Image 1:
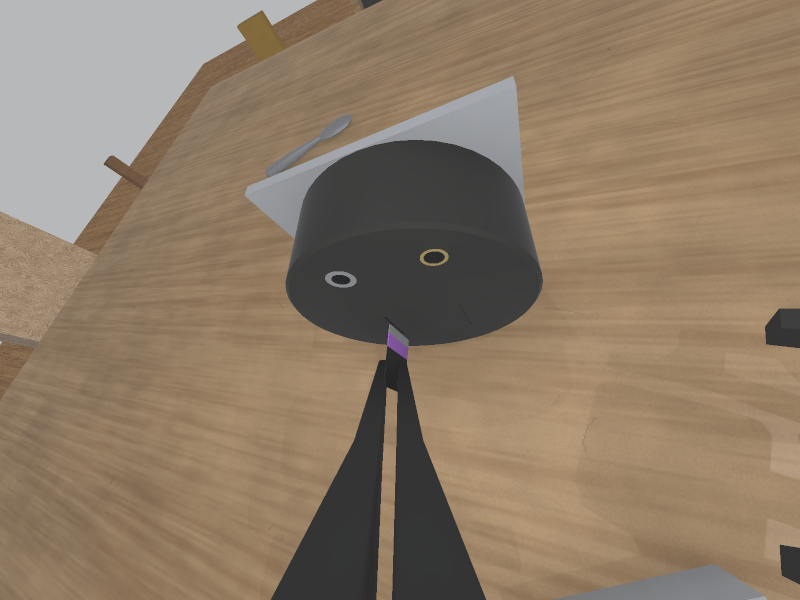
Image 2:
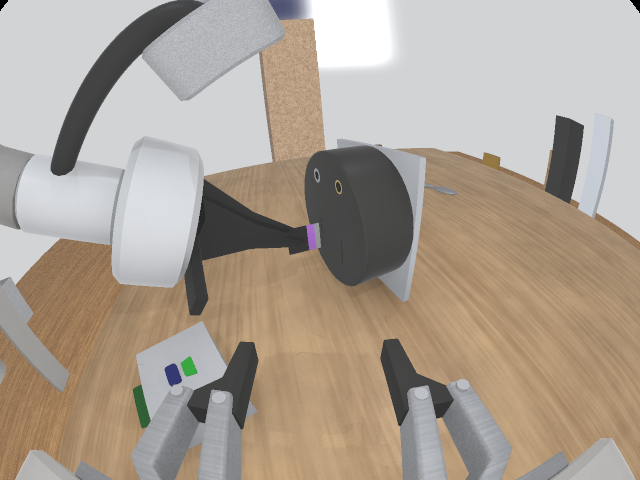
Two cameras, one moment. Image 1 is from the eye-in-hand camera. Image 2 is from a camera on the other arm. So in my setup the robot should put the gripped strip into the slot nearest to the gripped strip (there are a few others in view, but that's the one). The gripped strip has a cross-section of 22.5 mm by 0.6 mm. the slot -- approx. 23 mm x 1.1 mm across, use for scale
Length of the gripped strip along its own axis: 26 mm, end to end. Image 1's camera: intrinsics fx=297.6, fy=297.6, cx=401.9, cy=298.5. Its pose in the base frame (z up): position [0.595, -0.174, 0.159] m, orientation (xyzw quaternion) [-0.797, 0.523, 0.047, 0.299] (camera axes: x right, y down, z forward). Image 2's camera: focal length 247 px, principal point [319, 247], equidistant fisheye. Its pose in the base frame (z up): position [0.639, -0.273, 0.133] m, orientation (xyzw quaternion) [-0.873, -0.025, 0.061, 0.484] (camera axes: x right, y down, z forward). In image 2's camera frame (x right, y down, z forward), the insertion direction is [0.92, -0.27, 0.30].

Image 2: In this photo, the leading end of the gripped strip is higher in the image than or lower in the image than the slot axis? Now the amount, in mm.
lower, 2.5 mm
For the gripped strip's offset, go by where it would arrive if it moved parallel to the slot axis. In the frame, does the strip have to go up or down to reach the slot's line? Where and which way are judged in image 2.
It has to go up in the frame.
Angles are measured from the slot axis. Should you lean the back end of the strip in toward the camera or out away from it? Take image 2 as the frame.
toward
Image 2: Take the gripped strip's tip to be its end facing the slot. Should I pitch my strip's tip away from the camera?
Yes.
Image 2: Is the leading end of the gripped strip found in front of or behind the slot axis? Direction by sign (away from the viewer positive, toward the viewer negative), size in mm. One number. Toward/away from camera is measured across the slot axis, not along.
-0.4
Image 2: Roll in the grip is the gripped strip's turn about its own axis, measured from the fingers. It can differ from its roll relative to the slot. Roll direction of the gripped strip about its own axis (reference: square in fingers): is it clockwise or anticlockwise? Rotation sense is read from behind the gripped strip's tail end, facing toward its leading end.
anticlockwise
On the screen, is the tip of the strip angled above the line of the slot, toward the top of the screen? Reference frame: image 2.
No
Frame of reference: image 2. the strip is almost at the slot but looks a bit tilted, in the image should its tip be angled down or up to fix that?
its tip should be angled up.
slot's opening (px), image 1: [395, 326]
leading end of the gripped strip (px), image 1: [399, 332]
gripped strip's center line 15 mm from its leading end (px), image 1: [396, 364]
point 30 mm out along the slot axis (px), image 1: [394, 392]
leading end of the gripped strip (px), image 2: [319, 235]
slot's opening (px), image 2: [322, 231]
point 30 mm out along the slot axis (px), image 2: [286, 241]
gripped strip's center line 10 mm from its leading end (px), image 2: [307, 238]
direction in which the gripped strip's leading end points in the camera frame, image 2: [0.95, -0.23, 0.22]
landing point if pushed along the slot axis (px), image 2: [323, 234]
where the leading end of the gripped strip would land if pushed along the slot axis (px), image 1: [399, 327]
